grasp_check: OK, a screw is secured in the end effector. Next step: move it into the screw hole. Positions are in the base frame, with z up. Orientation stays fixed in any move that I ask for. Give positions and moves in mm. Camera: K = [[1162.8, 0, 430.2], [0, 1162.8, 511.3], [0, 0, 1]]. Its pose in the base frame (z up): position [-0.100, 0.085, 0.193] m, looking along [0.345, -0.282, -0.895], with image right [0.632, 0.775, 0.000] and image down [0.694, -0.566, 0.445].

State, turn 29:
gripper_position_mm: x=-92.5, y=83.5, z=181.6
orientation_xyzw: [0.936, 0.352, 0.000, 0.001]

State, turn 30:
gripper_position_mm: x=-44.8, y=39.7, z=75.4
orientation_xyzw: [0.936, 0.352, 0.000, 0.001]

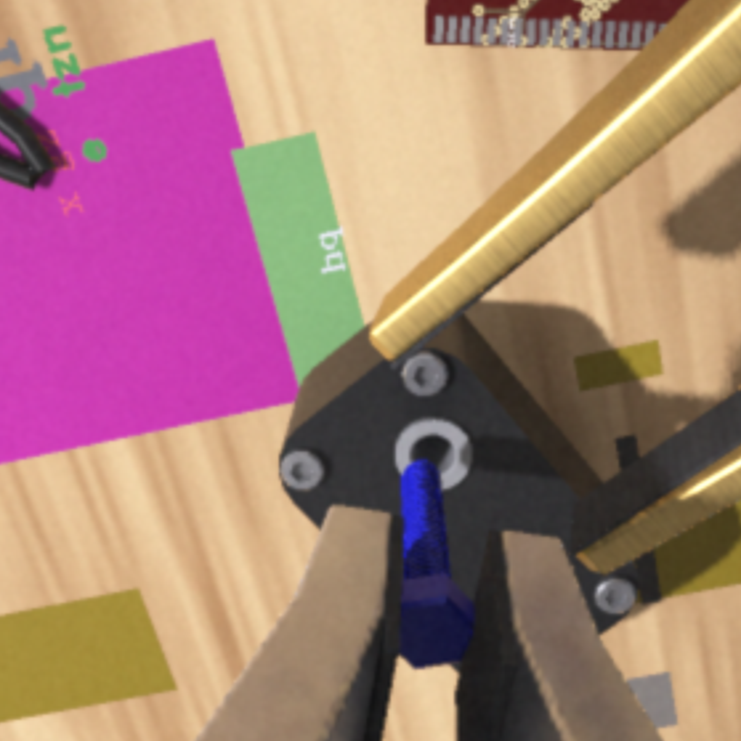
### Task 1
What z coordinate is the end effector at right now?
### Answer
75.4
